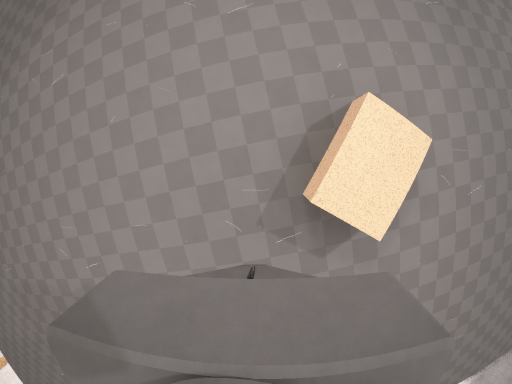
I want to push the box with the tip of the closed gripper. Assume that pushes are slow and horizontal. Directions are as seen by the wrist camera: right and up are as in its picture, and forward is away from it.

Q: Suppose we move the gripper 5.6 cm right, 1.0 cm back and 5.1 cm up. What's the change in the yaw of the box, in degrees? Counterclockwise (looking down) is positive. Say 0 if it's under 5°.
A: 0
